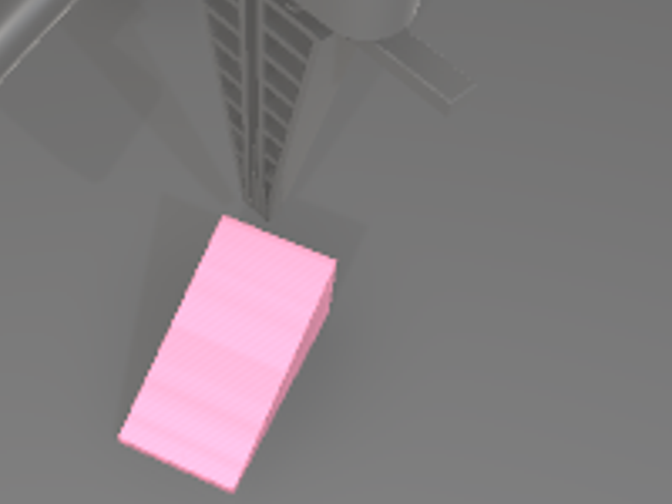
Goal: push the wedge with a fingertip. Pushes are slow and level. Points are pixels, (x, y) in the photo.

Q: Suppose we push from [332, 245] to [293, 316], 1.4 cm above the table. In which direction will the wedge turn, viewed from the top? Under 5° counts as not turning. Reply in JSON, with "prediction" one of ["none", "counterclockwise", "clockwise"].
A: {"prediction": "clockwise"}

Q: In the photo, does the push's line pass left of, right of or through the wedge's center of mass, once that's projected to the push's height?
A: Right of it

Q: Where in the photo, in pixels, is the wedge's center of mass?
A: [241, 334]

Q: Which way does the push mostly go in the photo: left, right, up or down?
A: down
